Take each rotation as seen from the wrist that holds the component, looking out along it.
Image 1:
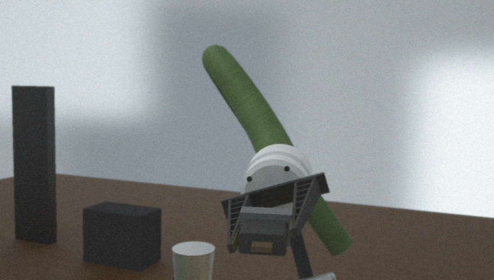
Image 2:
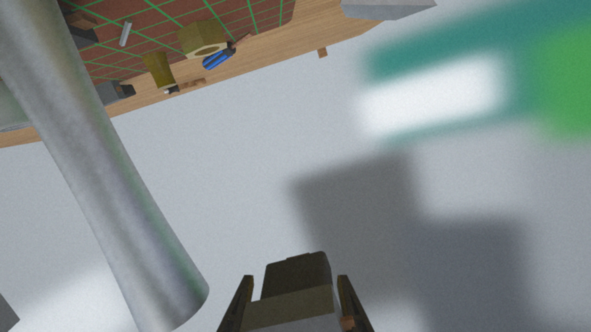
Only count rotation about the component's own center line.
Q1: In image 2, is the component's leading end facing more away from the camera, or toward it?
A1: away

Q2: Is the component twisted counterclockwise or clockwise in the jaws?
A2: counterclockwise
